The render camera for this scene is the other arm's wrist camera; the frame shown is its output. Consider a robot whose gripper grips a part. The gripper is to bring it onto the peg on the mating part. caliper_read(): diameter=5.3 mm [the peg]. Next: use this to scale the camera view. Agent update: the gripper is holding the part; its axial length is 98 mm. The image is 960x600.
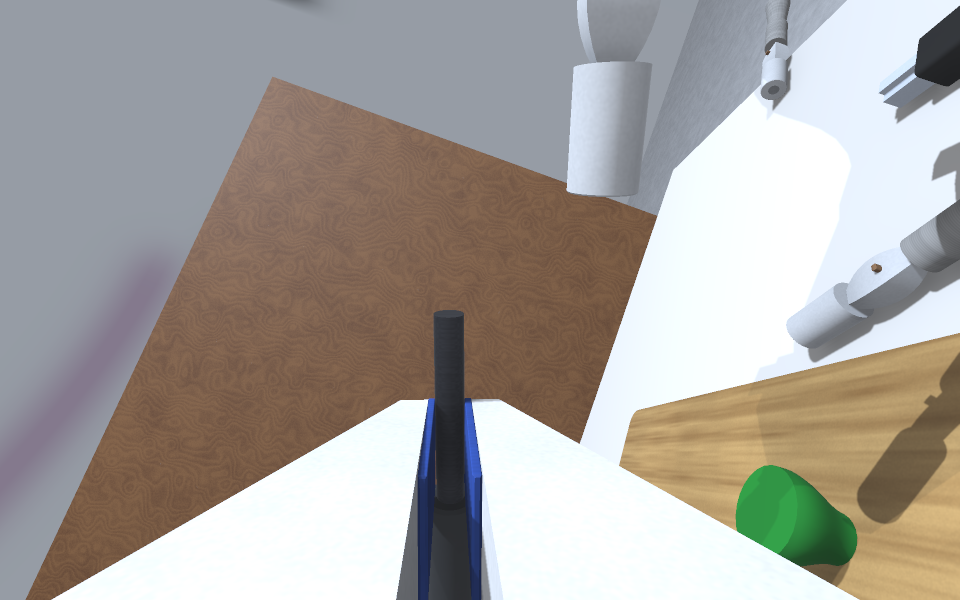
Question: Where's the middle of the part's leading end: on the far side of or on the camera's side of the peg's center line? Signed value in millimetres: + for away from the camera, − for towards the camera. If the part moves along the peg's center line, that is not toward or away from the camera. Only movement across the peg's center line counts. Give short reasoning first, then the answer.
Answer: Leading end at (601, 192), peg at (448, 313)
Gap along the axis ≈ 20.1 mm
Pushed straight on, it lands at (595, 293)
Its miss has a component of 24.9 px away from the camera
Scale that way ≈ 1.25 px/mm
Offset = 24.9 / 1.25 = 19.9 mm
=> 19.9
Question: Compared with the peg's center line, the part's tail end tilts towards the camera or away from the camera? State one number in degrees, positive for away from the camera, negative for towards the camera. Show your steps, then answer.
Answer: If it were straight, the part would be seen about 90° from end-on
It's seen about 83° from end-on
Its tail end leans 90 - 83 = 7° towards the camera, so its leading end points away from the camera
=> -7
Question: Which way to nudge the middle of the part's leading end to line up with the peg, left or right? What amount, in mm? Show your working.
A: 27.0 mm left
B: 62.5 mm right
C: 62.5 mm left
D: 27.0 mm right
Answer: Leading end at (601, 192), peg at (448, 313)
Gap along the axis ≈ 20.1 mm
Pushed straight on, it lands at (595, 293)
Its miss has a component of 144.7 px right
Scale that way ≈ 5.36 px/mm
Offset = 144.7 / 5.36 = 27.0 mm
=> A
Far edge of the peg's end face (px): (451, 309)
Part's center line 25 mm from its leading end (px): (613, 48)
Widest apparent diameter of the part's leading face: 72 px
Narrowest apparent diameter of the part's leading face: 9 px
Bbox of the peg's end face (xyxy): [433, 309, 464, 317]
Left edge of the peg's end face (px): (433, 313)
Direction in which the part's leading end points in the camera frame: [0.01, 0.94, 0.34]
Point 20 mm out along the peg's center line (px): (447, 193)
